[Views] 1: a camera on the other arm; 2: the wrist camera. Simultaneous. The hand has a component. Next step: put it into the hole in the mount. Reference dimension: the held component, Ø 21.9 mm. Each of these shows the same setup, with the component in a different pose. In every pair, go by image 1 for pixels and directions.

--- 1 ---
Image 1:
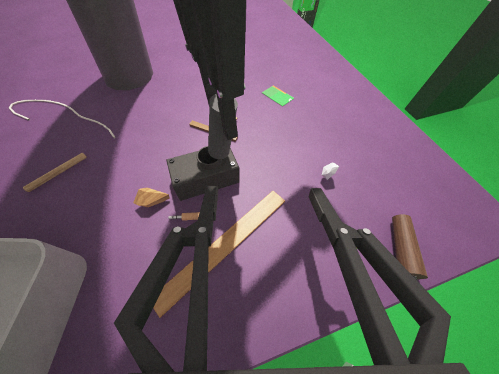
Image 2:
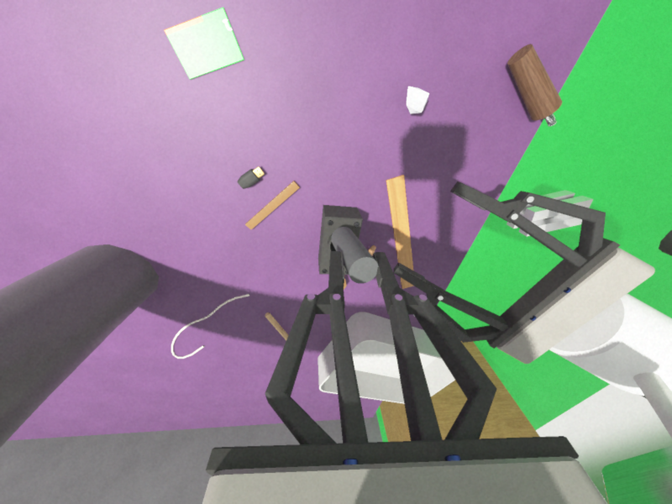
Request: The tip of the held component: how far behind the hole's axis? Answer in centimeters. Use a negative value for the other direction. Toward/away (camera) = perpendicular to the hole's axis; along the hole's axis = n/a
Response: 0.25
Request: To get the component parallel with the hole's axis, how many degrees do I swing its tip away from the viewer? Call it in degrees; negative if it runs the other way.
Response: -4.9
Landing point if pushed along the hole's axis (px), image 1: (219, 151)
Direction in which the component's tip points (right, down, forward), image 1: [-0.17, 0.46, 0.87]
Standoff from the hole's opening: 0.19 cm

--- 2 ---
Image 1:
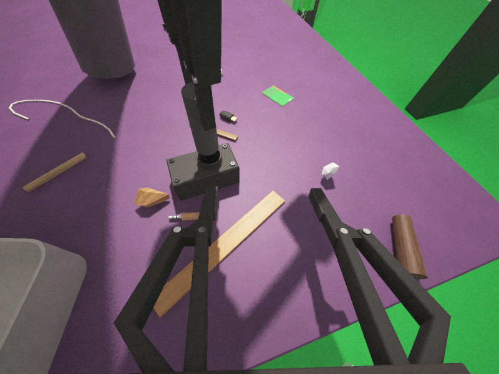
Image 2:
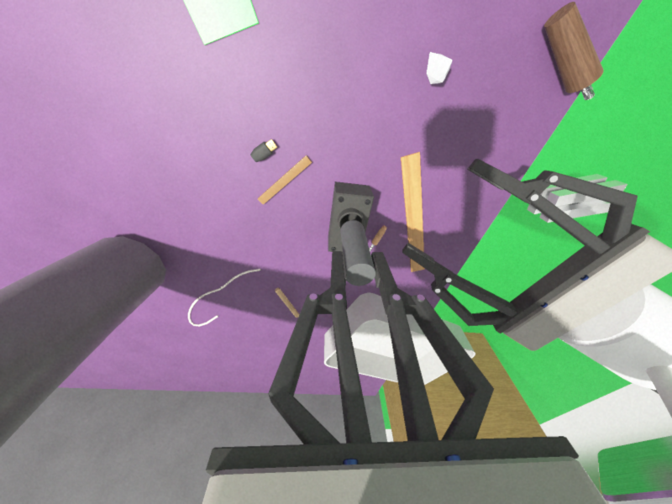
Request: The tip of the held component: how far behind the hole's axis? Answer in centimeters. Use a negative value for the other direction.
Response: 0.00
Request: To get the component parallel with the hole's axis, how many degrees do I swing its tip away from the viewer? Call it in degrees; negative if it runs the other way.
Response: 0.0
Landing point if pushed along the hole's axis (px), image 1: (209, 155)
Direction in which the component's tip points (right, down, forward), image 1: [-0.02, 0.51, 0.86]
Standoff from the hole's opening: 1.24 cm

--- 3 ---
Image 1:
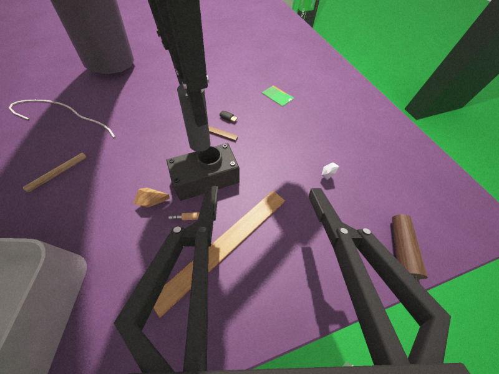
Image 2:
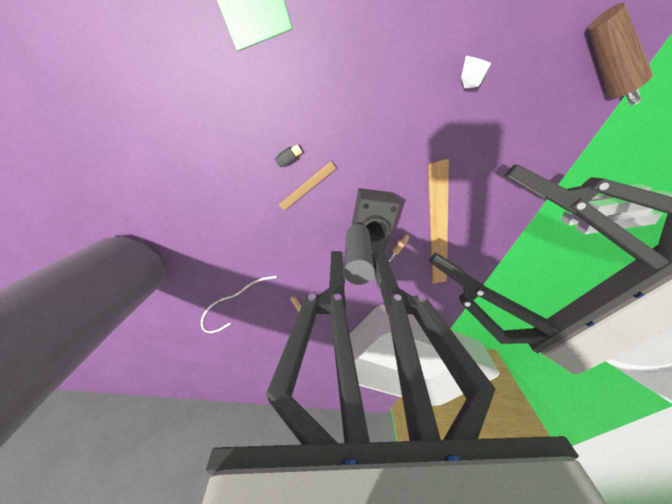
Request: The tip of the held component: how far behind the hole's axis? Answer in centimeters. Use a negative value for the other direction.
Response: 1.57
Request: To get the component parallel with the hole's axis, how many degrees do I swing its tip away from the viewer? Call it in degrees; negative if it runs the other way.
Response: 4.4
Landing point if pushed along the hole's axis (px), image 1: (200, 145)
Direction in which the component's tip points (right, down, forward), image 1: [-0.04, 0.59, 0.81]
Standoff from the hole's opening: 0.12 cm

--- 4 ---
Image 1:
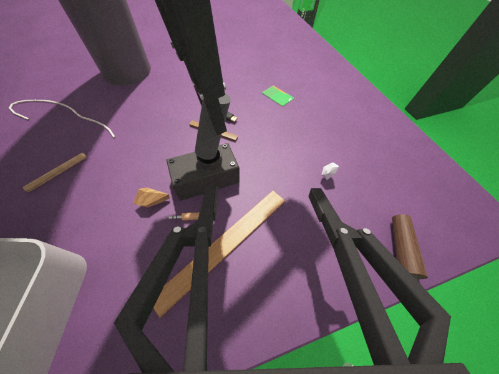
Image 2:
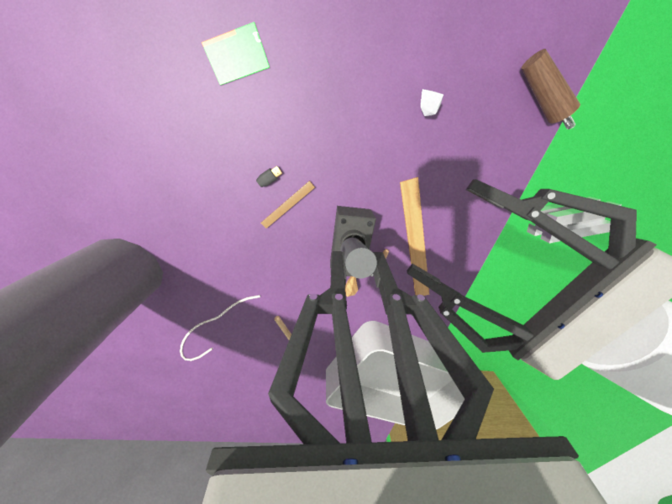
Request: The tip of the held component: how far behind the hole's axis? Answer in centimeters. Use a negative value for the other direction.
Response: 0.18
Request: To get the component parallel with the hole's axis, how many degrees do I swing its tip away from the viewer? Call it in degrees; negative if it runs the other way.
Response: 4.7
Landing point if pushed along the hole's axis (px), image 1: (206, 154)
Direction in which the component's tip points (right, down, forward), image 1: [-0.29, 0.61, 0.73]
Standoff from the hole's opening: 0.36 cm

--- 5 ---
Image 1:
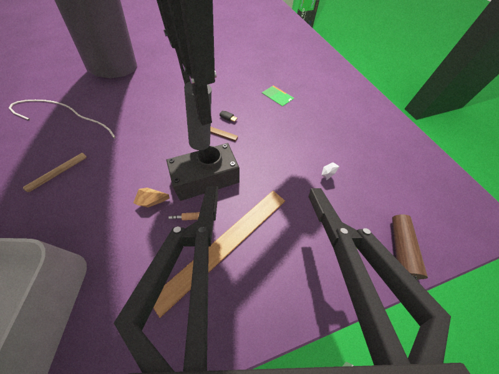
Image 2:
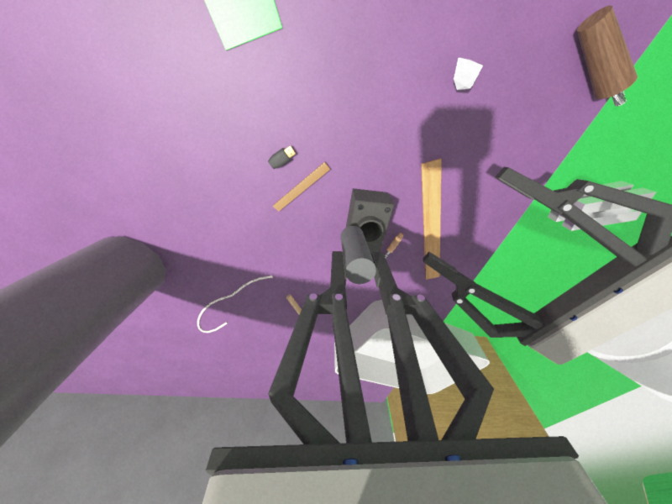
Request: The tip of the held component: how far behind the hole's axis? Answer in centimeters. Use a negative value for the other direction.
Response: 1.65
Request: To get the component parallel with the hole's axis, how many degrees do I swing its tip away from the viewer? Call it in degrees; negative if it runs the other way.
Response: 1.4
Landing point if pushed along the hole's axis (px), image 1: (200, 144)
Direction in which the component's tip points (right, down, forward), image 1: [-0.15, 0.56, 0.81]
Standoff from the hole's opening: 0.28 cm

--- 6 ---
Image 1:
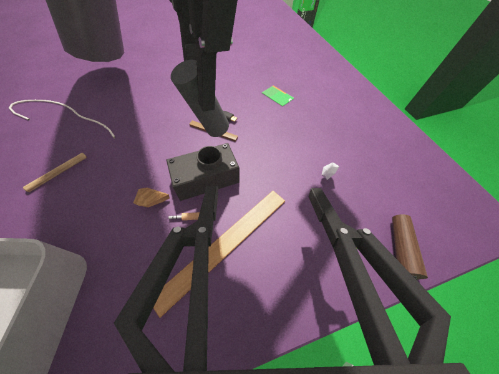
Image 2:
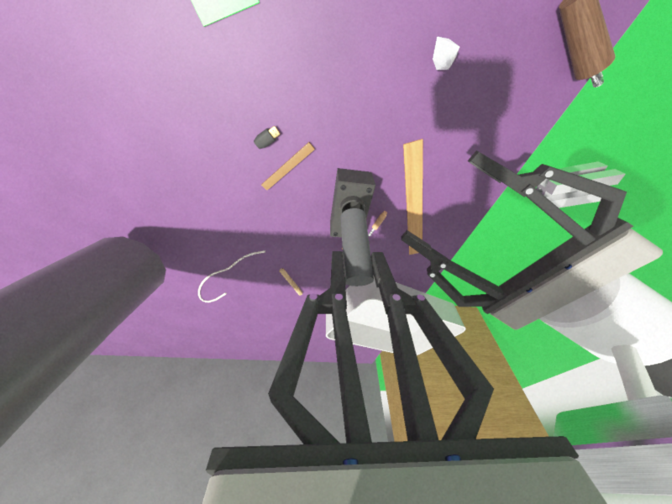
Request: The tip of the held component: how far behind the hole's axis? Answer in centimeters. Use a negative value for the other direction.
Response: 0.70
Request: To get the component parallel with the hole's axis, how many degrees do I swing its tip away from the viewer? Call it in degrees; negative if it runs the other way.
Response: -6.2
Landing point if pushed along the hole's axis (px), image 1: (220, 148)
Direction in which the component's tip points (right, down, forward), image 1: [0.25, 0.36, 0.90]
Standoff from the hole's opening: 2.90 cm
